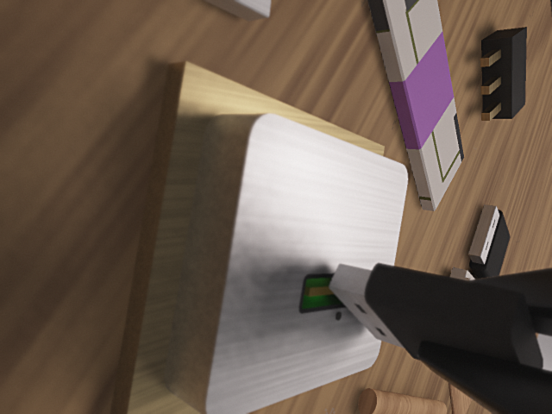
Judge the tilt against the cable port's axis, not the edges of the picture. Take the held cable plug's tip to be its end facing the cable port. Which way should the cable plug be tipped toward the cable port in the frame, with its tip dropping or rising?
rising

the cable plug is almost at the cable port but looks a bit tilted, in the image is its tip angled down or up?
its tip is angled down.

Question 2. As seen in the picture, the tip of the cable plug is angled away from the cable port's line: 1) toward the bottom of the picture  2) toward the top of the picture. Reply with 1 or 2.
1

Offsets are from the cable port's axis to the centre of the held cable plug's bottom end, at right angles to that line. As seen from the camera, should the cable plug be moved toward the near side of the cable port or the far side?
near

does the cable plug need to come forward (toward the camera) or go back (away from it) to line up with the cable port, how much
forward, 5.1 mm

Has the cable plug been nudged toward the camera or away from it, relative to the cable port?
Away from it

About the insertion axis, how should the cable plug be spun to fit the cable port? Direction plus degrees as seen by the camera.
CCW 30°

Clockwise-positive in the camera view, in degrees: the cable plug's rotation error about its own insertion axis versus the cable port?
30°

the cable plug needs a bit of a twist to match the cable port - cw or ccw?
ccw

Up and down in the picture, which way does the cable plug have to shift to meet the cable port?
Up

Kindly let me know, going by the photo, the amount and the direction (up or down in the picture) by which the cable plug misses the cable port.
Down, 1.8 mm

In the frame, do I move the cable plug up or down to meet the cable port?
up
